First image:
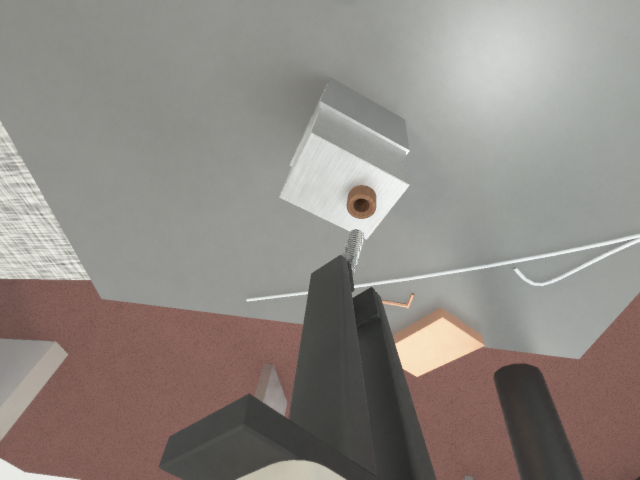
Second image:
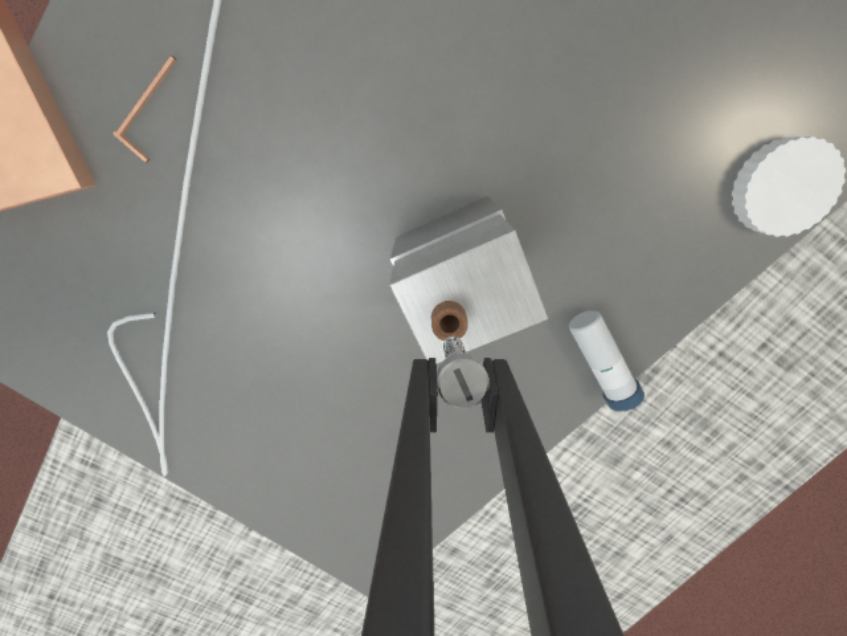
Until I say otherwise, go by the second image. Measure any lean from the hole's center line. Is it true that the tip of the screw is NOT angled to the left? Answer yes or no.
no
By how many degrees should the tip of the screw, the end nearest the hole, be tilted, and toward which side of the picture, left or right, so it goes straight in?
2° to the right
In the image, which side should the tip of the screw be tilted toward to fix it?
Right
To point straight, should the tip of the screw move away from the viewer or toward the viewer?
toward
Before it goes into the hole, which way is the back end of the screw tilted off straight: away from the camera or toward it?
The back end is tilted 12° toward the camera.
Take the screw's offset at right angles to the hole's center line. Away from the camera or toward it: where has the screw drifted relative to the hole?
Toward it
